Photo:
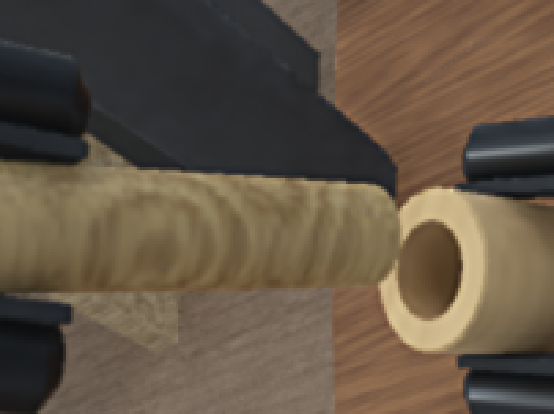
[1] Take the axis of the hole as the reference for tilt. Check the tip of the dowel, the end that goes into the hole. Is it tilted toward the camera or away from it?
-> Away from it
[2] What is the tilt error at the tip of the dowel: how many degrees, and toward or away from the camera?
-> 3° away from the camera
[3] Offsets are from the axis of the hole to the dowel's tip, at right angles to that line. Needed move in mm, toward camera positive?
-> -3.3 mm
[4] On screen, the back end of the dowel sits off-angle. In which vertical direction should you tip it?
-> Up
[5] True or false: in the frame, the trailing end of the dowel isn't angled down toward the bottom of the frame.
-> False
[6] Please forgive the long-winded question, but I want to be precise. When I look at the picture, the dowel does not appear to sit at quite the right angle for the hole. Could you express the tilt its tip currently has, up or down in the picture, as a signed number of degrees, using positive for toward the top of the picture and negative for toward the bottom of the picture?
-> +4°
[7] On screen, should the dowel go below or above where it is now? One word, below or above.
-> below
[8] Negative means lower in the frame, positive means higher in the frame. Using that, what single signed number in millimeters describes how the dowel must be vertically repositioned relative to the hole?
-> -3.1 mm
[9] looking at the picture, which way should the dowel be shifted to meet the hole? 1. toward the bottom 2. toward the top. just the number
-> 1
